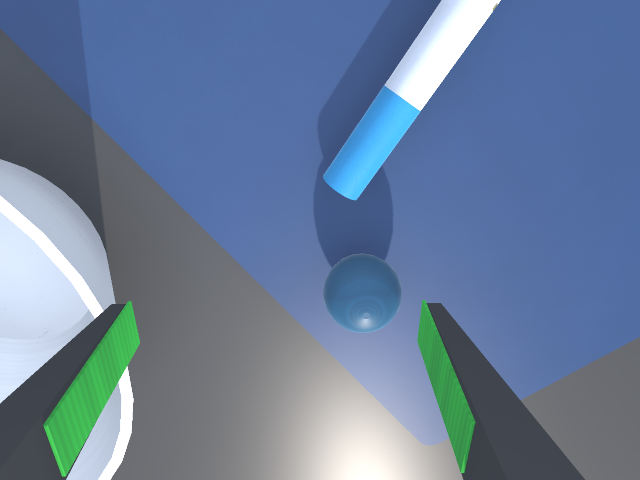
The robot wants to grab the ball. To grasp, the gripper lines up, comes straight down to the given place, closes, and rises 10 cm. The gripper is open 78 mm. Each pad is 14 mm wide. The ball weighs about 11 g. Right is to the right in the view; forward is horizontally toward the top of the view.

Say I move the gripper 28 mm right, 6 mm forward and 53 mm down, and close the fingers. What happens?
The fingers miss it, and close on air.

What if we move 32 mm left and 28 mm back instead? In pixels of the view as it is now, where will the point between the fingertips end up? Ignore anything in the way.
[176, 397]

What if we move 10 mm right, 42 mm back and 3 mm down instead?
[314, 422]

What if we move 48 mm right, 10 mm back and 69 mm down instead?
[403, 244]
